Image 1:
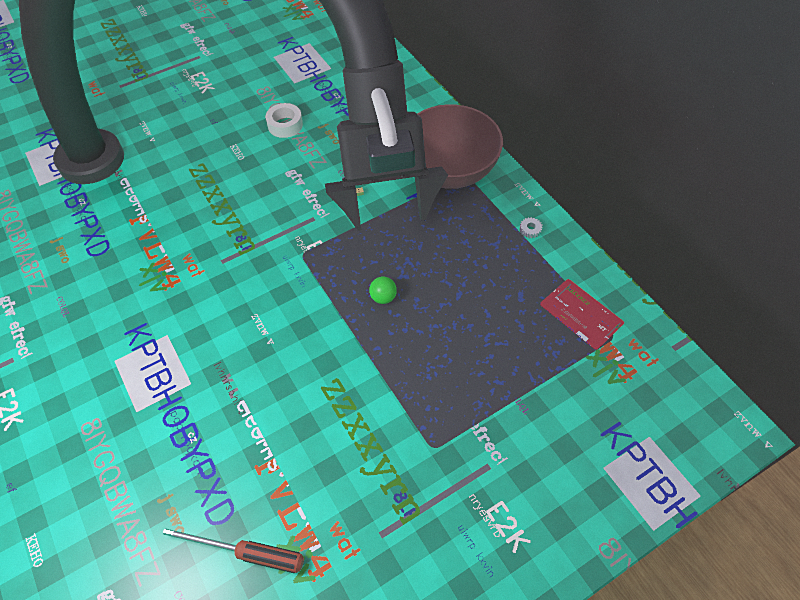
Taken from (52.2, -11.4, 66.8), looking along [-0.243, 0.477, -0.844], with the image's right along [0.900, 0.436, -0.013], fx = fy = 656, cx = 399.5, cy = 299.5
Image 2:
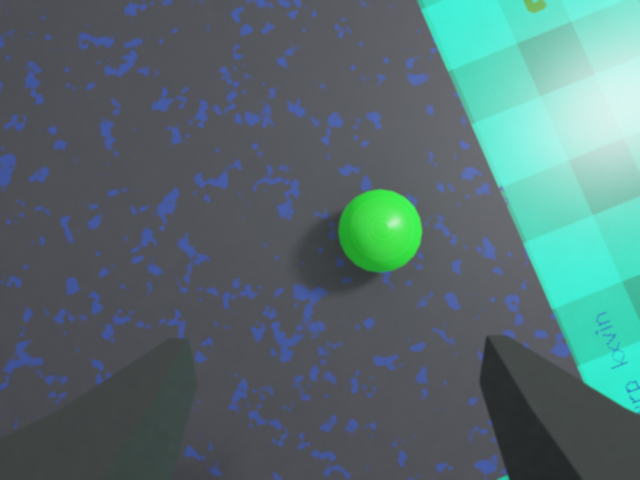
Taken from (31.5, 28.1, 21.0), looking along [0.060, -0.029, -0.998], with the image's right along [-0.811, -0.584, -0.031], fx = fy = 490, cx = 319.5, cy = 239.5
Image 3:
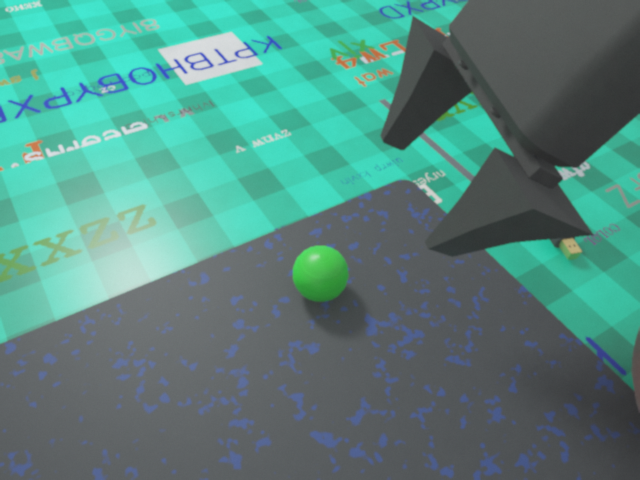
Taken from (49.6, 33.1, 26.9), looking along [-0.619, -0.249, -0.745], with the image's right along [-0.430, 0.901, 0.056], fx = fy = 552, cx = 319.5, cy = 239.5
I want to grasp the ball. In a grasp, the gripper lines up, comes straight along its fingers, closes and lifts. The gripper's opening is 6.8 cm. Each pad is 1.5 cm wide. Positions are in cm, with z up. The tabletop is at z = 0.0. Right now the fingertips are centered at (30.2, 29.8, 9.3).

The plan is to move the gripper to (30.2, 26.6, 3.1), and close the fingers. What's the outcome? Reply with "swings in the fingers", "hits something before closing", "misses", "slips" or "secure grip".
misses
